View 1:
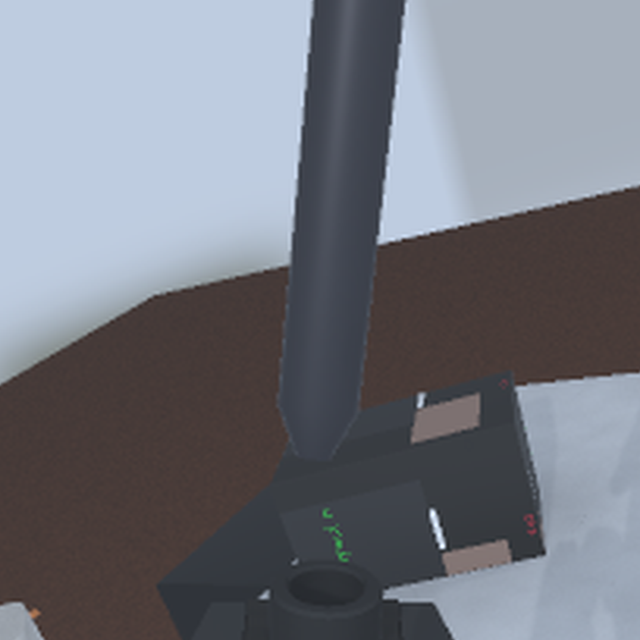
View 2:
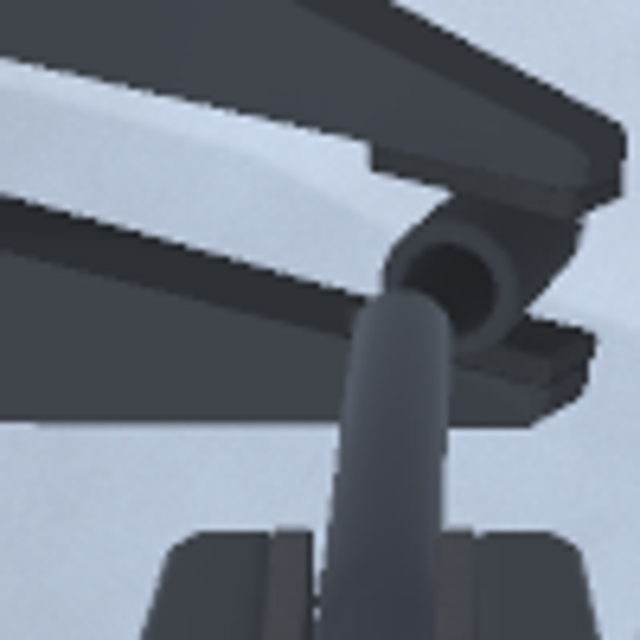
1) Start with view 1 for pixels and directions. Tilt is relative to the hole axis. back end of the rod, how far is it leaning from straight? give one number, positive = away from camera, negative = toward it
+13.7°
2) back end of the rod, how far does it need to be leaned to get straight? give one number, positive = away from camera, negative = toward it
-13.7°
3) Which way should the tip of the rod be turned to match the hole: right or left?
Right
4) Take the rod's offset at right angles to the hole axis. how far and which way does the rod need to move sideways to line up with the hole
1.5 mm right
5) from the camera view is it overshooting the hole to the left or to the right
to the left
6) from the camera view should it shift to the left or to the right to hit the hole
to the right
